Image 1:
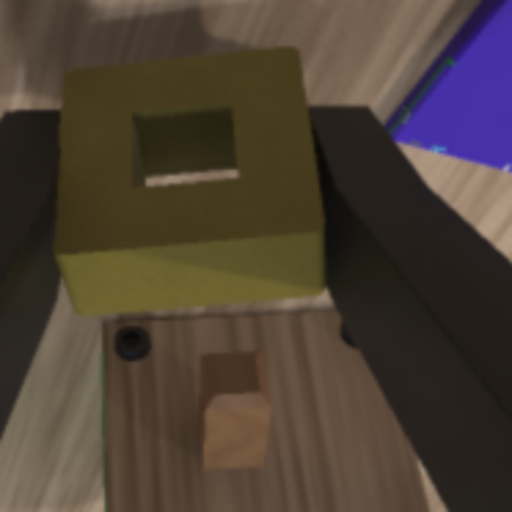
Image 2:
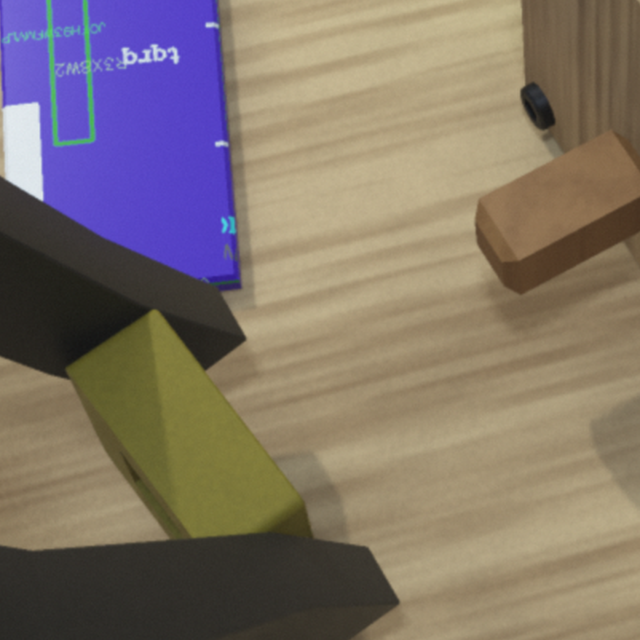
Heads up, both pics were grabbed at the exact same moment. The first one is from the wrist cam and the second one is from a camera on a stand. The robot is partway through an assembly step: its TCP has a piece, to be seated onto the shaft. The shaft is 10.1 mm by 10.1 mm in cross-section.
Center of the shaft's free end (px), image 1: (235, 374)
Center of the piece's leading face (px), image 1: (194, 209)
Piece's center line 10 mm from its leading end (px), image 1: (185, 158)
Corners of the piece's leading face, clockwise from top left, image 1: (81, 135), (302, 112), (328, 296), (72, 318)
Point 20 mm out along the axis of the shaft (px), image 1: (241, 299)
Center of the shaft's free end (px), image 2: (489, 253)
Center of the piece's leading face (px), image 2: (242, 445)
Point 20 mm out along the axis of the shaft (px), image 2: (350, 326)
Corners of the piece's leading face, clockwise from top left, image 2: (153, 304), (305, 502), (325, 577), (186, 396)
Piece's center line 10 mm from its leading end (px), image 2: (174, 492)
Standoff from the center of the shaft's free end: 39 mm
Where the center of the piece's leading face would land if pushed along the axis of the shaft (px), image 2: (516, 299)
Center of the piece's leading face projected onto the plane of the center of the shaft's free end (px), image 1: (190, 369)

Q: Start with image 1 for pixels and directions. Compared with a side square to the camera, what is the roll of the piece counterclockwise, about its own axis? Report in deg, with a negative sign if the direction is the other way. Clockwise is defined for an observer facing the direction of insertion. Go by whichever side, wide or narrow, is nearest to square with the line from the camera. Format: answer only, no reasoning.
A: -6

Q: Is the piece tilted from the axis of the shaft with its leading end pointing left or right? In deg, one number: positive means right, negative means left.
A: 7

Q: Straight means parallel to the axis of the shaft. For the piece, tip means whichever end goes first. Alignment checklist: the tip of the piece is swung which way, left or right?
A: right

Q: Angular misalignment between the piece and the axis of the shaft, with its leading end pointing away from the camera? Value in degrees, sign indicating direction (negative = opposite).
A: 1

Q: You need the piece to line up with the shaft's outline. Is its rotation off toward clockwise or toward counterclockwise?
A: It's off toward clockwise.

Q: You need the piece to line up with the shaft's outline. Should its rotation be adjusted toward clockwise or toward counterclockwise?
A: It should be adjusted toward counterclockwise.
